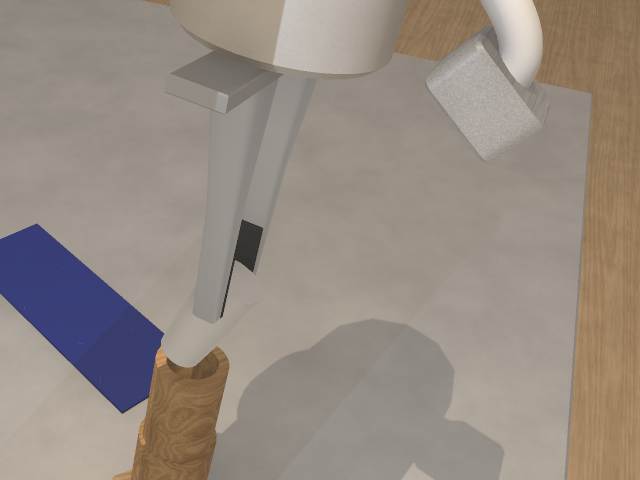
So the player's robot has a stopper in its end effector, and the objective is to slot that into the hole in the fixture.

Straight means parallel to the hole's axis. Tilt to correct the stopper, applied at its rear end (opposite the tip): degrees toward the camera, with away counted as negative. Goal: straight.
-3°
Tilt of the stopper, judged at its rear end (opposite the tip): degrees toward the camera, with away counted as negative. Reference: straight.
3°
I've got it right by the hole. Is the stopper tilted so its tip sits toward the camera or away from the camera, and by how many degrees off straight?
Tip away from the camera, 3°
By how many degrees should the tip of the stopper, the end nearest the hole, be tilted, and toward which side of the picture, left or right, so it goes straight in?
22° to the right
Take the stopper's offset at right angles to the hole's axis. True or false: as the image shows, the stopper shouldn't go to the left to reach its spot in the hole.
True
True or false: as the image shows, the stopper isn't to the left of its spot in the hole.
False
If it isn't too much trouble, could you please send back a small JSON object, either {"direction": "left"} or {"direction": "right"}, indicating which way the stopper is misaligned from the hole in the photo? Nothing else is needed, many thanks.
{"direction": "left"}
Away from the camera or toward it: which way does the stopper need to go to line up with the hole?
away
